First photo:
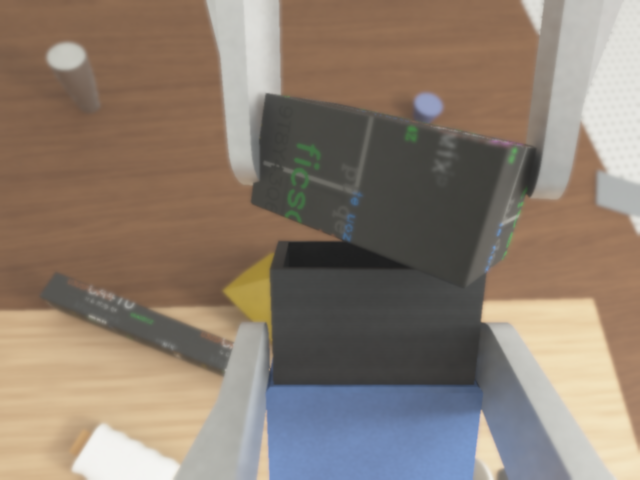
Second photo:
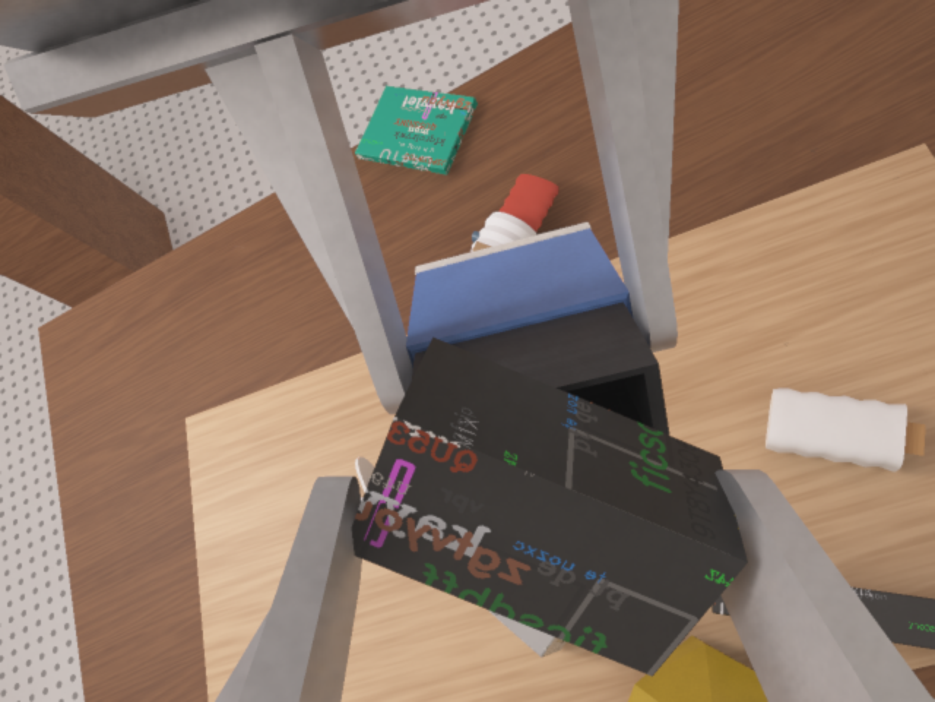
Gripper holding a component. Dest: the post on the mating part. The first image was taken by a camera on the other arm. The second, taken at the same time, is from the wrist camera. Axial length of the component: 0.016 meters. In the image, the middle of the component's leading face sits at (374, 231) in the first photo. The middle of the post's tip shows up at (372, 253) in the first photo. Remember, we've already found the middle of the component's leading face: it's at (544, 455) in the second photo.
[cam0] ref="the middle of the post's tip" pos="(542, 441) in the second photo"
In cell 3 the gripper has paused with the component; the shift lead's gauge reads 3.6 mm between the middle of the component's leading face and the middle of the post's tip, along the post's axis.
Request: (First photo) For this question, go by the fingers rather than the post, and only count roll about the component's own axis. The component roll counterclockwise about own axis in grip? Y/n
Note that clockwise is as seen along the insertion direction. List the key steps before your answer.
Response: Across its leading end, its midline runs from (287, 199) to (486, 273)
Square in the fingers, that would run from (267, 204) to (491, 261)
So it's rolled about 21° clockwise
So: no

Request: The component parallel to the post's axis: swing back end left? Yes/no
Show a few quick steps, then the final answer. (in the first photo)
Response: Leading end at (374, 231)
10 mm back along its center line: (389, 165)
If it were straight, that would be at (376, 164)
The difference has a component of 13.0 px right
At about 7.07 px/mm, that's 13.0 / 7.07 = 1.8 mm
Its back end leans asin(1.8 / 10) = 10° that way, so its leading end points left
So: yes

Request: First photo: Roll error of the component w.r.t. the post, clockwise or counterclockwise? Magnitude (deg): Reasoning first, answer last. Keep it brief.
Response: Across its leading end, its midline runs from (287, 199) to (486, 273)
Matched to the post, that would run from (261, 211) to (485, 251)
So it's rolled about 35° clockwise
So: clockwise, 35 degrees
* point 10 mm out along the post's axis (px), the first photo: (375, 188)
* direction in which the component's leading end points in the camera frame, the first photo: [-0.18, 0.93, 0.32]
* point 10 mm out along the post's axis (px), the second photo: (553, 493)
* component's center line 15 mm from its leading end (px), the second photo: (534, 545)
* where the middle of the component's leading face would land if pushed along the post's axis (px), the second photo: (541, 437)
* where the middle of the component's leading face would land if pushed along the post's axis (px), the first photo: (373, 254)

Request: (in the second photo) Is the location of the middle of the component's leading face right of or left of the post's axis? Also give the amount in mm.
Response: left, 0.1 mm
